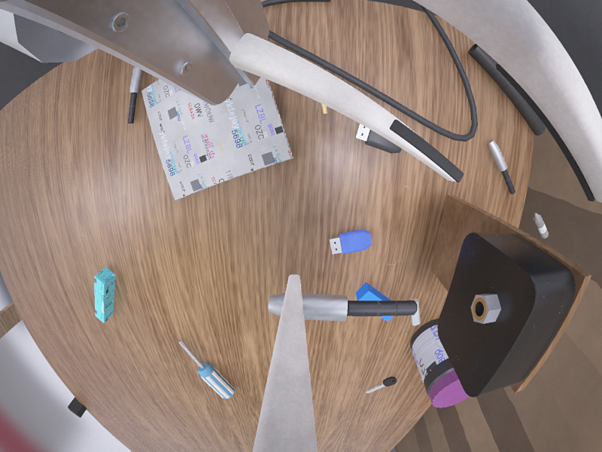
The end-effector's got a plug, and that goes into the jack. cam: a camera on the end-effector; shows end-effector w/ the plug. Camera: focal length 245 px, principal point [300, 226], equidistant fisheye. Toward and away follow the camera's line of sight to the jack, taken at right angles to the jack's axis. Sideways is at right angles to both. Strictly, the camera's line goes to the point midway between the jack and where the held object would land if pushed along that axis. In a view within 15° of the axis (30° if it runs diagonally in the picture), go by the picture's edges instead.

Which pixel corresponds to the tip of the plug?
[415, 307]
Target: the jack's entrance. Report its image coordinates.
[479, 309]
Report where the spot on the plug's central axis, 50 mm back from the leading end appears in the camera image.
[294, 305]
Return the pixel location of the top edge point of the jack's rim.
[479, 301]
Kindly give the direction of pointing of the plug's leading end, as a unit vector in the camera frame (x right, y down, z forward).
[1.00, 0.05, -0.05]
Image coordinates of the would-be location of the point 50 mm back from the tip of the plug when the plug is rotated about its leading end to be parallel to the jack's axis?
[294, 307]
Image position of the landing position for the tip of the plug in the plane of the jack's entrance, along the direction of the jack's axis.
[474, 302]
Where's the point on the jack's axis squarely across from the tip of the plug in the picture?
[419, 315]
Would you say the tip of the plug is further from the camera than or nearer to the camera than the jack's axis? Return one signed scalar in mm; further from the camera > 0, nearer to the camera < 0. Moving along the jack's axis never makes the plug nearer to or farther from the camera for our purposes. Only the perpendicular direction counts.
4
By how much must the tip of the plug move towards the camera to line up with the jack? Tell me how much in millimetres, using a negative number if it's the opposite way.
4
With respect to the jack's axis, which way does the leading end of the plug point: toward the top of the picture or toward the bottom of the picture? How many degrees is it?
down, 1°
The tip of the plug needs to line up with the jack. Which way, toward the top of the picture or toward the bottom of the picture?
down
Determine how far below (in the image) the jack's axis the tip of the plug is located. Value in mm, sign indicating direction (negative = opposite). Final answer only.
-3
